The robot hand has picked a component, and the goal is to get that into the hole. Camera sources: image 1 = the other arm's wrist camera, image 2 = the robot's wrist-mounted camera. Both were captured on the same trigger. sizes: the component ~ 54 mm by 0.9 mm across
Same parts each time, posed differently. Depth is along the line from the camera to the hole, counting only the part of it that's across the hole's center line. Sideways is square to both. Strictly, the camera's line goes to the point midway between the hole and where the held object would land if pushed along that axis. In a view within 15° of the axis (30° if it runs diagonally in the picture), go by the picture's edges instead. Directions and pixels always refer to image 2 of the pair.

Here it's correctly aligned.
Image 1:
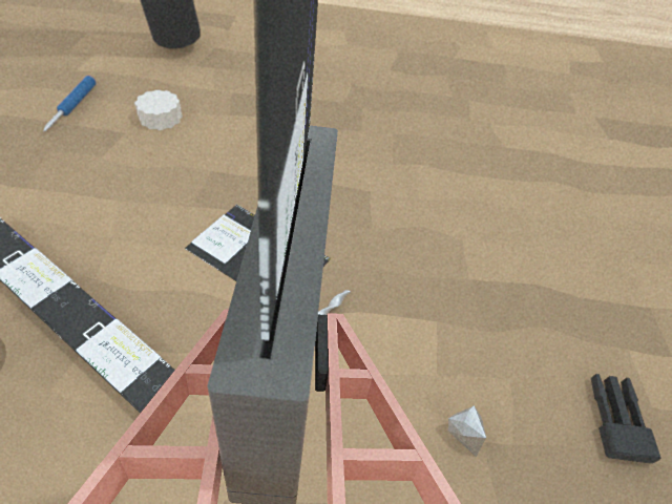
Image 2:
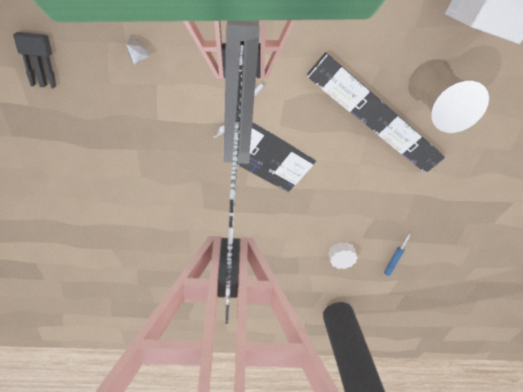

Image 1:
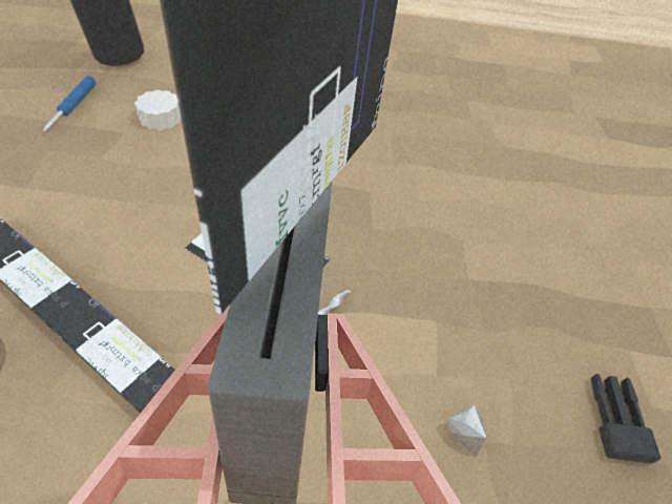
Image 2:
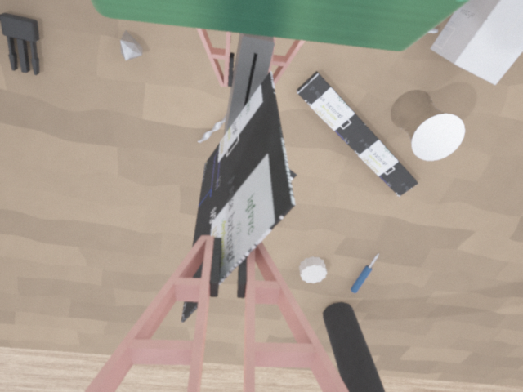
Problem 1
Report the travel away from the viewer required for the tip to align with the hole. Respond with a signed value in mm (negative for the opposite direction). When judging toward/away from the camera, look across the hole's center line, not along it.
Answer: -2.5
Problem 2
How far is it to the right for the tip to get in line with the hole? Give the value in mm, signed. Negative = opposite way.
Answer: 3.6
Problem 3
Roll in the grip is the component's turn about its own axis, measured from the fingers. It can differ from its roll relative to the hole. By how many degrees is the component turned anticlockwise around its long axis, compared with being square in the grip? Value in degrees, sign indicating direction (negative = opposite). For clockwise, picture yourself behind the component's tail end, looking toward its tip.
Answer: -30

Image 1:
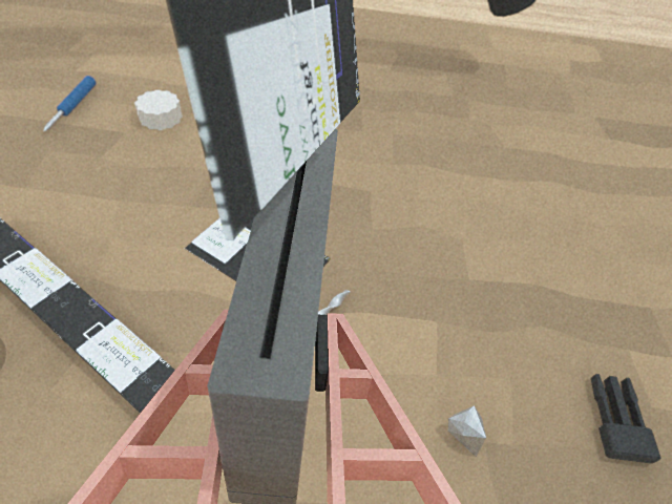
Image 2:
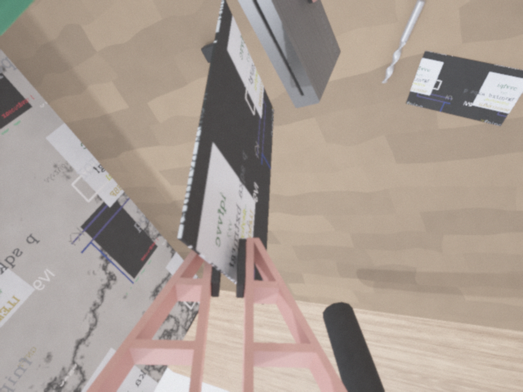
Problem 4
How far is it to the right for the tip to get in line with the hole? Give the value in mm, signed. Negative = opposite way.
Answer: 3.3
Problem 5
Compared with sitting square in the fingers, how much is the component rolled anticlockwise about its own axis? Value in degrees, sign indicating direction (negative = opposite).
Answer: 24

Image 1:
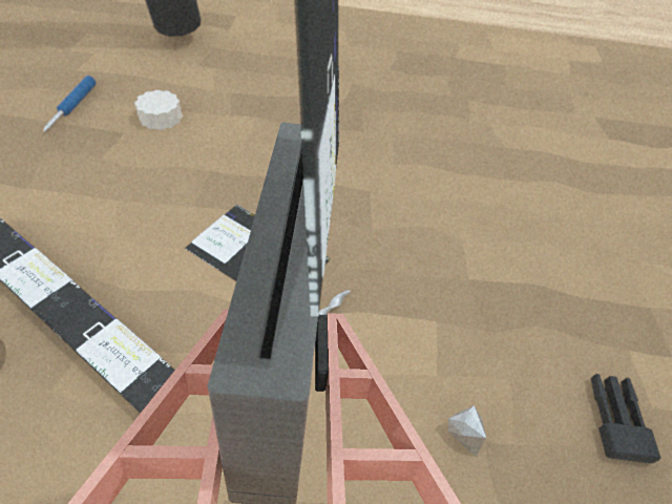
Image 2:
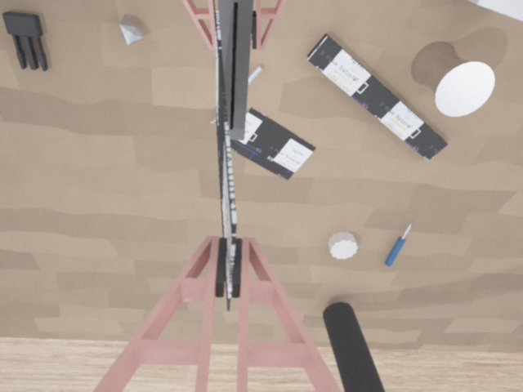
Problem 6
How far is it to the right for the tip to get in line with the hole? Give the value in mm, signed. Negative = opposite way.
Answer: 6.3
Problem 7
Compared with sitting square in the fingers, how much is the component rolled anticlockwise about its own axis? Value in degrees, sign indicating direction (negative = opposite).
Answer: -1

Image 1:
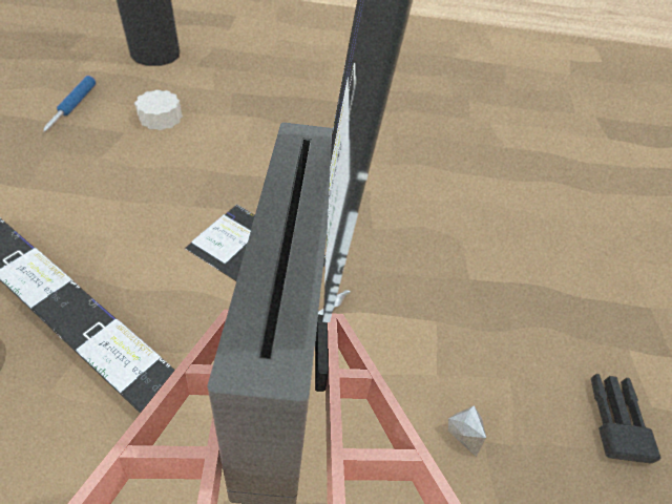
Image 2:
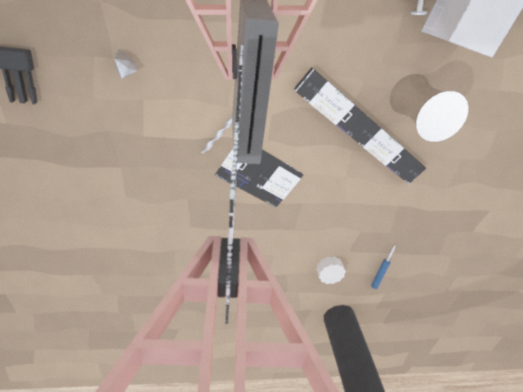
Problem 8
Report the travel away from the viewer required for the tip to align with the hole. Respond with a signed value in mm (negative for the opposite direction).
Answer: -0.9
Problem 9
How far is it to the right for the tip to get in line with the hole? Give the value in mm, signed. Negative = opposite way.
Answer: 7.0
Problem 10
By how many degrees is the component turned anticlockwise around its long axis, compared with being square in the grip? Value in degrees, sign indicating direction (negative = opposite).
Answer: 0

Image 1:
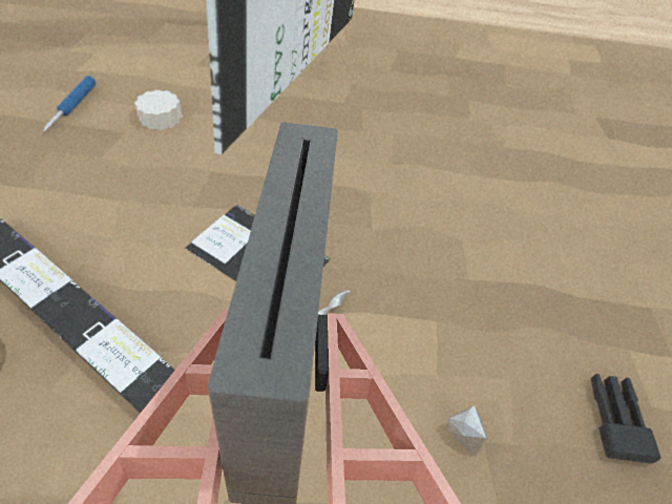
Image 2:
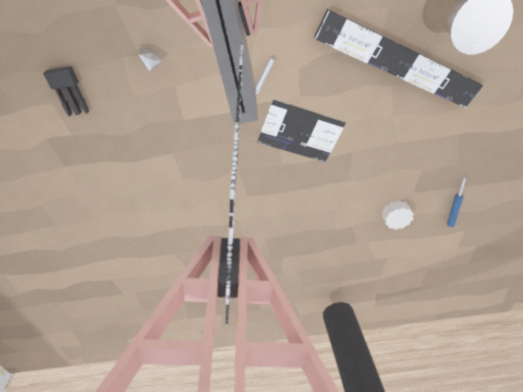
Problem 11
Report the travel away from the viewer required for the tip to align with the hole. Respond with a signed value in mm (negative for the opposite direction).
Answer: -11.7
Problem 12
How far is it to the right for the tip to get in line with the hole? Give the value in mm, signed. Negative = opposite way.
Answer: -3.5
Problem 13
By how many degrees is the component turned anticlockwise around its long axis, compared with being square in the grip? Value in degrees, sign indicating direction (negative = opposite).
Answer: 0
